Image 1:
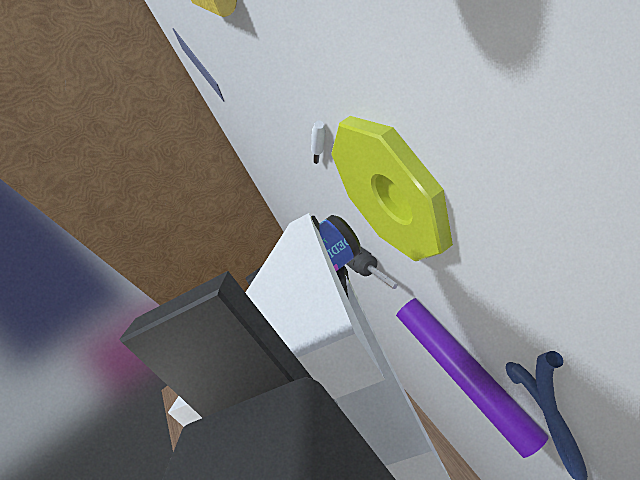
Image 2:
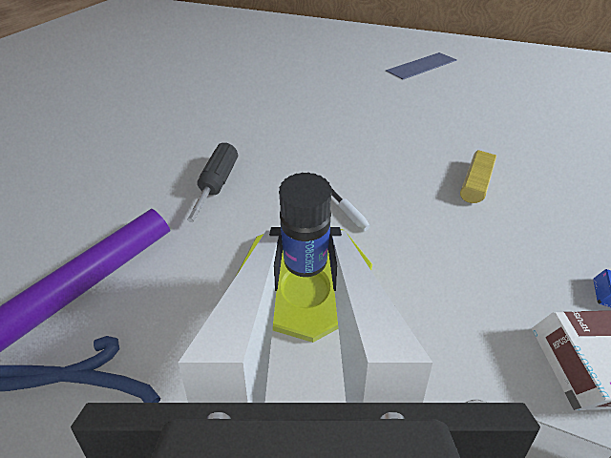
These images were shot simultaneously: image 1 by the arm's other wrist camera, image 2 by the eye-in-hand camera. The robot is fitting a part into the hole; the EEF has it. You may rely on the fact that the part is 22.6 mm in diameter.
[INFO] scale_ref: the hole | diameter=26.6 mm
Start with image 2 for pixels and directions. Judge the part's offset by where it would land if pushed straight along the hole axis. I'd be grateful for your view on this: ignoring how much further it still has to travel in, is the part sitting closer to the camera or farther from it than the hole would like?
closer
